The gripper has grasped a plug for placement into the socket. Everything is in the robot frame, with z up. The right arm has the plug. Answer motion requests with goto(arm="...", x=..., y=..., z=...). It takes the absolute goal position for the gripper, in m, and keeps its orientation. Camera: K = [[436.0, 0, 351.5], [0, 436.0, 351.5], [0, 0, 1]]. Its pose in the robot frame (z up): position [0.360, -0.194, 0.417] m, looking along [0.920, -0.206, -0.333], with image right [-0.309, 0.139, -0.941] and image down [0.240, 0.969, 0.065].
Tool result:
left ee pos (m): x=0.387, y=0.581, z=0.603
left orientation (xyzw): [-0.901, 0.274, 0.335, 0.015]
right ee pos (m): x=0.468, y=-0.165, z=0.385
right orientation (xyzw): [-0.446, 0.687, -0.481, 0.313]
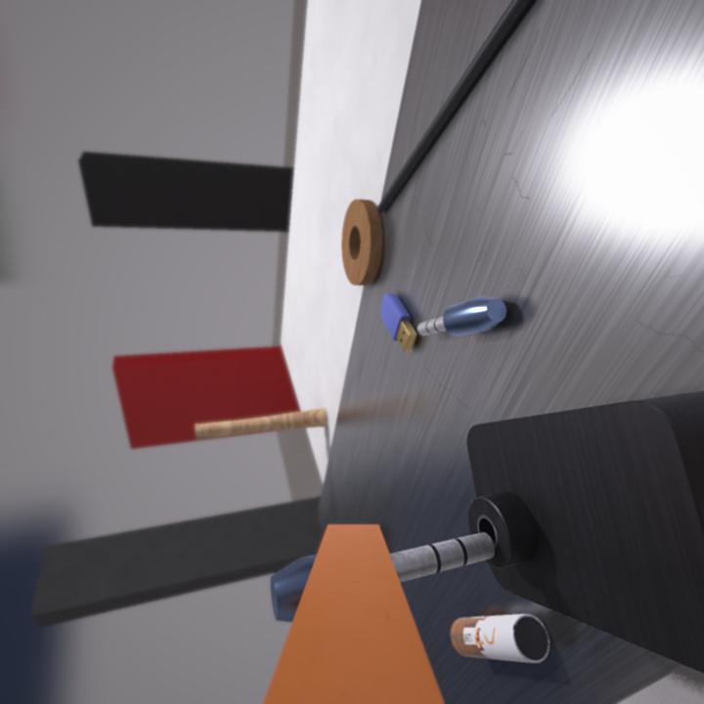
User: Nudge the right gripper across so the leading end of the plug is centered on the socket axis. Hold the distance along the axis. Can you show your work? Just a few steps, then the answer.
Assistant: Now at x=0.468, y=-0.165, z=0.385
Move by x=0.000, y=-0.003, z=0.000
x: 0.468 + 0.000 = 0.468
y: -0.165 - 0.003 = -0.168
z: 0.385 + 0.000 = 0.385
Answer: goto(arm="right", x=0.468, y=-0.168, z=0.385)
